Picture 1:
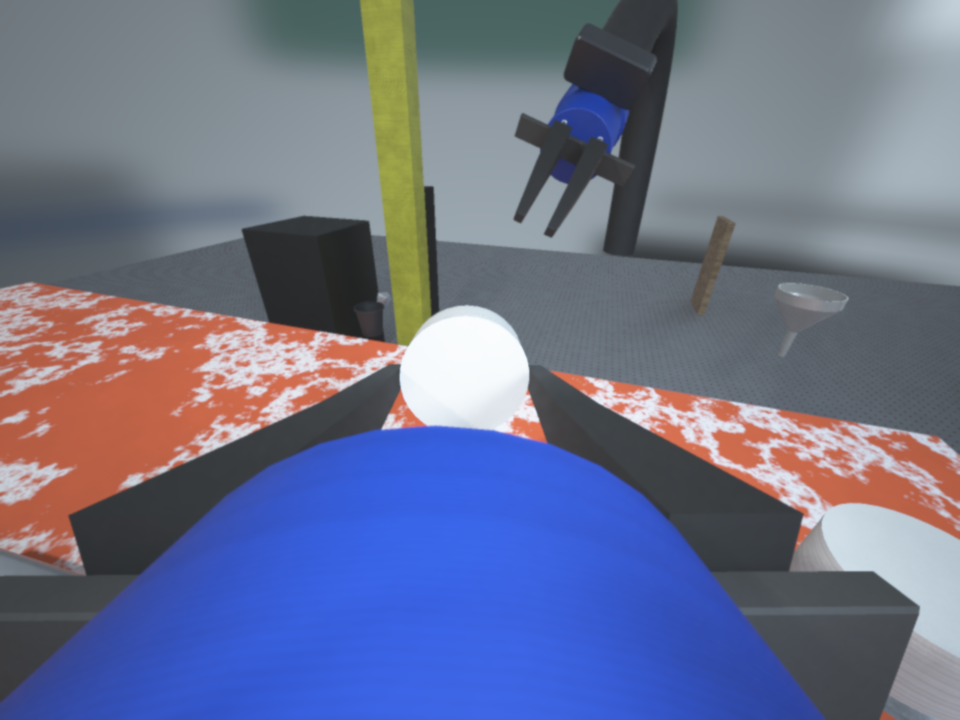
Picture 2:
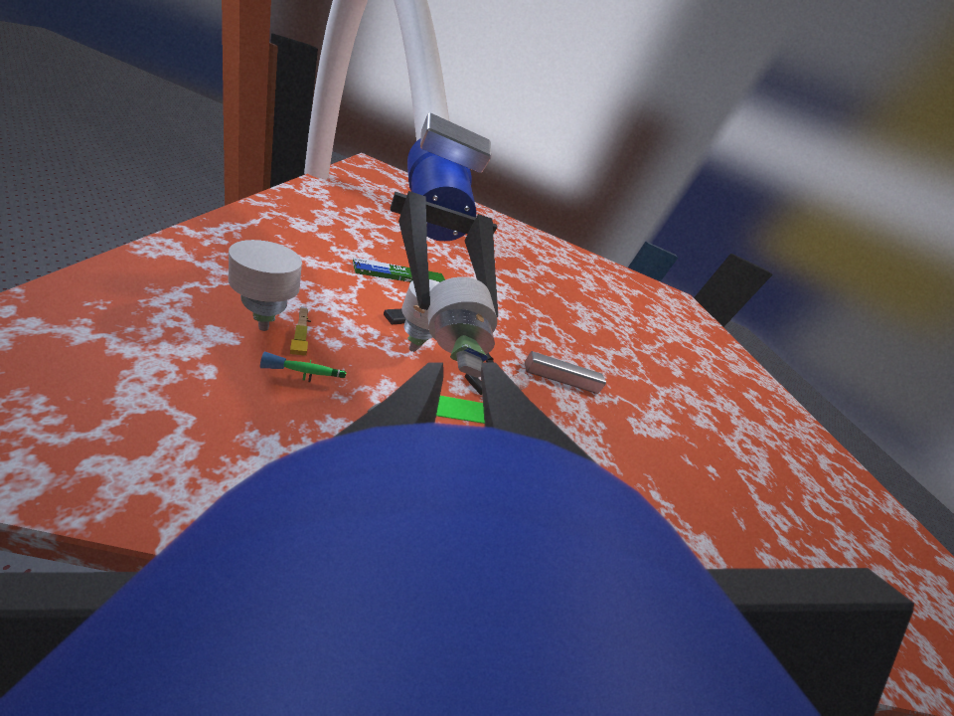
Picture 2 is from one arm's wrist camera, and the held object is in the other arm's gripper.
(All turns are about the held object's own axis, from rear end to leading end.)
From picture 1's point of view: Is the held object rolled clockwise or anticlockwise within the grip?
Anticlockwise

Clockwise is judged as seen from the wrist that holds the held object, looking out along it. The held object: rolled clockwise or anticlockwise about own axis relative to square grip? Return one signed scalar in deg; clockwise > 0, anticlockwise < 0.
-19

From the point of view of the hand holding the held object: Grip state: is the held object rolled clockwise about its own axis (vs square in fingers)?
No
